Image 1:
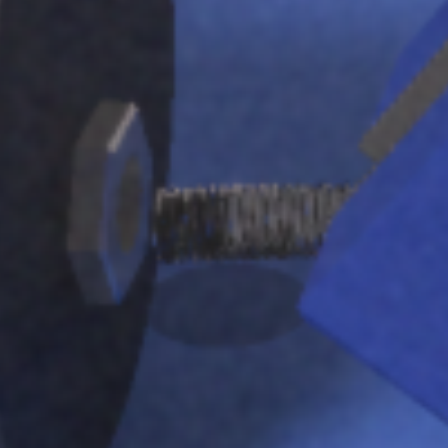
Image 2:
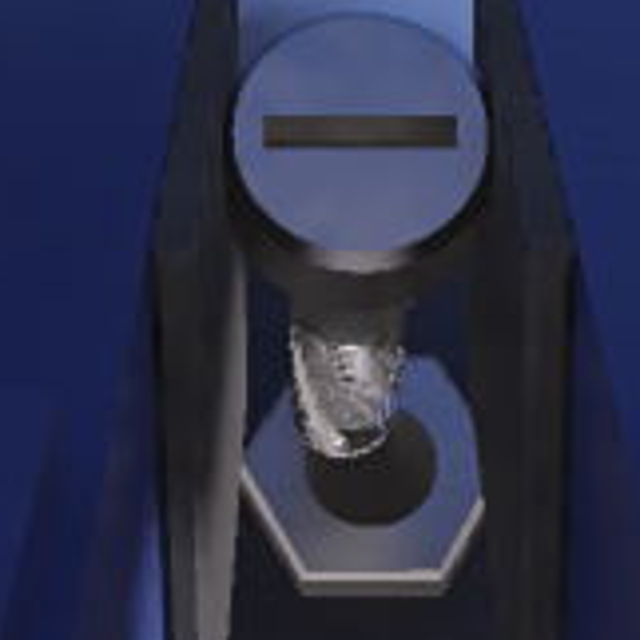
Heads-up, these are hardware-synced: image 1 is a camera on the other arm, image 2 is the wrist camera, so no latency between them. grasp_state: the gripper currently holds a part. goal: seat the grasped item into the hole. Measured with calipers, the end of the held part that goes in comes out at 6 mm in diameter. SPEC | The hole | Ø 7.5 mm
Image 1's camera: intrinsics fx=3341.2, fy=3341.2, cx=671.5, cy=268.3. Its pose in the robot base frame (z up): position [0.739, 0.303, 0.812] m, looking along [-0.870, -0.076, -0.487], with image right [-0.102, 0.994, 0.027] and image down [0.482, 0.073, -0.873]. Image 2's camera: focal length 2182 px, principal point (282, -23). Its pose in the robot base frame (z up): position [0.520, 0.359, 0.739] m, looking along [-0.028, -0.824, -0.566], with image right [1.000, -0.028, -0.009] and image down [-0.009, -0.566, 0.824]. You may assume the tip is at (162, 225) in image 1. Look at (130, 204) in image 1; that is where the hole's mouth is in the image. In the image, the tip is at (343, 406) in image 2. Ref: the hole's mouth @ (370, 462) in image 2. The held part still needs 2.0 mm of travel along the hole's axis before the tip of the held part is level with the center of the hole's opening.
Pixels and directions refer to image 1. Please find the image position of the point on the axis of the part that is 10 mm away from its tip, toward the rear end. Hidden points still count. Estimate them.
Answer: (289, 221)
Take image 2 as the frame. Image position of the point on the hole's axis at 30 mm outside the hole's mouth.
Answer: (374, 205)
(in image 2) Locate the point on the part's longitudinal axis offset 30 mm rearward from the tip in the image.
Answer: (355, 212)
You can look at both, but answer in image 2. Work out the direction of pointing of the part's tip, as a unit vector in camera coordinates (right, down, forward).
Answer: [0.01, 0.46, 0.89]
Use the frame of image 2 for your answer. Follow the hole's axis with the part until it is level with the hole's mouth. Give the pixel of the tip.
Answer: (343, 421)
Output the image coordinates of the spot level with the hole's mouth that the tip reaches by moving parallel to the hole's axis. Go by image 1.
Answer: (136, 223)
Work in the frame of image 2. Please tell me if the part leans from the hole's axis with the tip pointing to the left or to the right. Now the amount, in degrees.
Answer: Left, 1 deg
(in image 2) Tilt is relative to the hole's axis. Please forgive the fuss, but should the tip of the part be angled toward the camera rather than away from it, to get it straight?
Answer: Yes
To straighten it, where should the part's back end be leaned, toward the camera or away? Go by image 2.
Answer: It should be leaned away from the camera.
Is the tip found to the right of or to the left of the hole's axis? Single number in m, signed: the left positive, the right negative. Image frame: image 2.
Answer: 0.002
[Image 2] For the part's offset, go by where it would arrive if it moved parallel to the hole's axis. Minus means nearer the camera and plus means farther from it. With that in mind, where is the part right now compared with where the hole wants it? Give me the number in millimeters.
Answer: +2 mm
